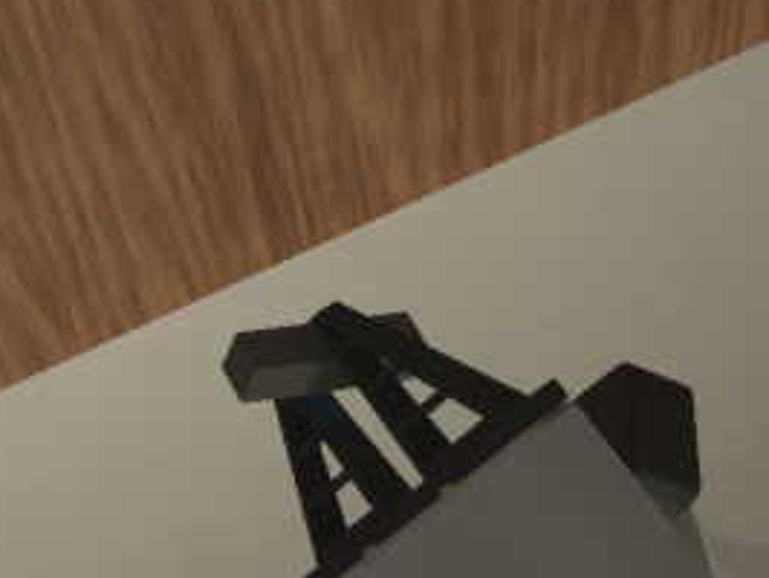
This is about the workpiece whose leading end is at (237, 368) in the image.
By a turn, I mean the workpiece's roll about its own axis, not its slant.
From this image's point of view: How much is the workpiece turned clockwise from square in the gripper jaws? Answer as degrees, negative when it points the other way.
-14
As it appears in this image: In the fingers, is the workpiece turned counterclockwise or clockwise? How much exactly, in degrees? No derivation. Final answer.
14 deg counterclockwise
